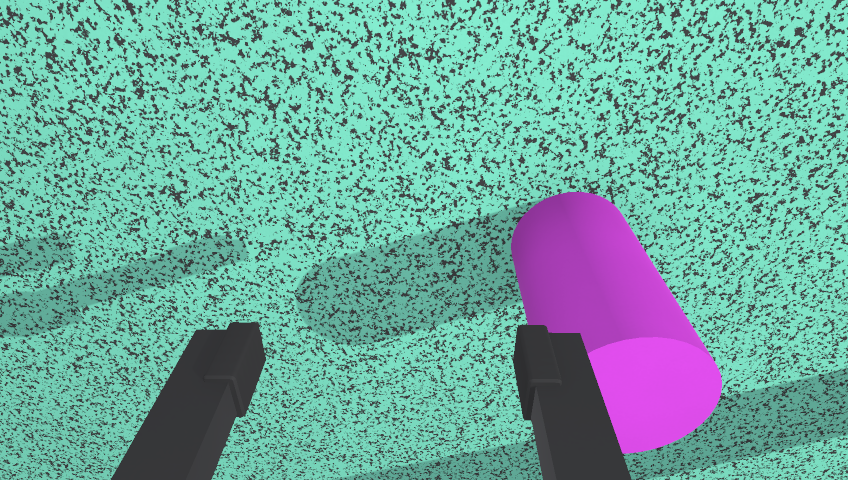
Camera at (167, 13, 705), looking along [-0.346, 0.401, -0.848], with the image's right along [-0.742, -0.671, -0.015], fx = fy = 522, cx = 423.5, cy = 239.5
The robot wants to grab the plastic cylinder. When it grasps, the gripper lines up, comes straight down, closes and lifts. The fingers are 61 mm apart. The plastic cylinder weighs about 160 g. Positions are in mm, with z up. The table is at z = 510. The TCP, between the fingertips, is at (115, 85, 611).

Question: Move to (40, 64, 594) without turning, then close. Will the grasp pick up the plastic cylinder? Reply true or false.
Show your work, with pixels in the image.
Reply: Open fingertips: (526, 392) and (728, 394)
Their height above the table: 84 mm
Way in: clear.
The fingers overlap it by 3 mm from their tips.
Width at the pads: 49 mm
Once gripped, the pads press on it head-on.
Weight: about 160 g
Center of mass: (594, 306), 1 mm horizontally from the middle of where it's gripped
The pads can hold that.
Answer: true

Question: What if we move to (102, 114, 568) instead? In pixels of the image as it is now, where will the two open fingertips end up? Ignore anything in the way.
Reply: (284, 322) and (461, 324)

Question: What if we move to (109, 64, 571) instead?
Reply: (356, 221) and (563, 223)

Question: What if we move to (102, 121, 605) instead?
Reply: (237, 419) and (448, 422)

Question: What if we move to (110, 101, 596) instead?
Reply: (262, 347) and (478, 349)

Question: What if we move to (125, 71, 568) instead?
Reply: (300, 196) and (507, 197)

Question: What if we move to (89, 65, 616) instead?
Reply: (399, 367) and (658, 369)
